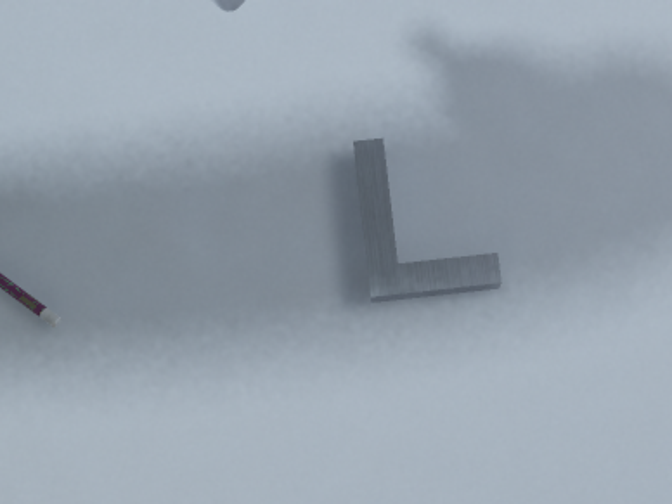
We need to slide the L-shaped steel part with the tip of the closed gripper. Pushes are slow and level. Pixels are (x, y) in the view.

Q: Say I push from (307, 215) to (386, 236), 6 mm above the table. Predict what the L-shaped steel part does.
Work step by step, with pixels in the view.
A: In the view, it goes mostly right.
The center of mass is at (404, 241).
The push's line passes through the center of mass.
Pushing right, through the center of mass, slides it with almost no turn.
Answer: It slides along with almost no turn.
